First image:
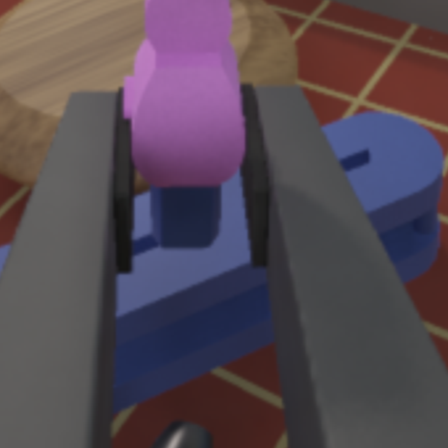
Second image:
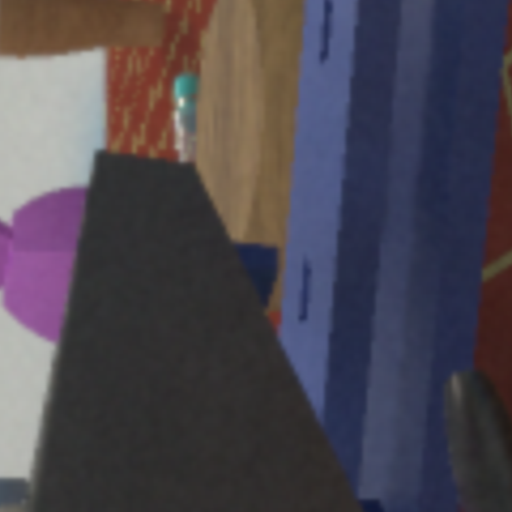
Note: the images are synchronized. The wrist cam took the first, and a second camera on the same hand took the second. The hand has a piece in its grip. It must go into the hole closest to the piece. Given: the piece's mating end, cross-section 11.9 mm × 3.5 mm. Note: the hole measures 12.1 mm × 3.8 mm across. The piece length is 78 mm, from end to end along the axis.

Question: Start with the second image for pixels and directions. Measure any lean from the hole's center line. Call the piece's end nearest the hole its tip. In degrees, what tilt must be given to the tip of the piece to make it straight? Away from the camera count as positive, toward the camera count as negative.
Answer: -3°
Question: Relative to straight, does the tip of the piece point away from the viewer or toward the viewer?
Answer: away
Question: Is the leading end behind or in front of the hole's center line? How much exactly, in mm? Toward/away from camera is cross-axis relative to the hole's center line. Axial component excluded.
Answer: 13 mm in front
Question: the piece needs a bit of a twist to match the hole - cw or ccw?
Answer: ccw
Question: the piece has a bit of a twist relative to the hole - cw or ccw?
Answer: cw
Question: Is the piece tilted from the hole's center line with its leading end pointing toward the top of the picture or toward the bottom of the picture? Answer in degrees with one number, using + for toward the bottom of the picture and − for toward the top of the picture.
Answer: +5
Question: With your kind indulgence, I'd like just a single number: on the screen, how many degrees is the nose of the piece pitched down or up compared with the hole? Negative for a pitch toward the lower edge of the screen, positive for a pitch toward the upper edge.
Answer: -5°
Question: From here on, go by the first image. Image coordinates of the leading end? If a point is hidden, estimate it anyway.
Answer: [185, 241]
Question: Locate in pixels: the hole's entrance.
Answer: [141, 245]
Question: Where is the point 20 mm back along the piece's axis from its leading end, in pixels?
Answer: [186, 151]
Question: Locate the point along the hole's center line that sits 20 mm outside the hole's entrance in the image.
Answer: [128, 163]
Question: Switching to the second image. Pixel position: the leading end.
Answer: [271, 283]
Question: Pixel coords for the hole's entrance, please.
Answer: [305, 291]
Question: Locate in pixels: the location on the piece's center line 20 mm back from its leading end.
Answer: [144, 271]
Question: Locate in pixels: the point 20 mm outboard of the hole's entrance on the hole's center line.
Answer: [187, 289]
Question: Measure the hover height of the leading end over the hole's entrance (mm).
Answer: 10
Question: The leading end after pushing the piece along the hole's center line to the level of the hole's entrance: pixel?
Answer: [330, 283]
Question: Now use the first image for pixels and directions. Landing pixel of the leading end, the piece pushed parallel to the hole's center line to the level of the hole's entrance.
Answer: [190, 279]
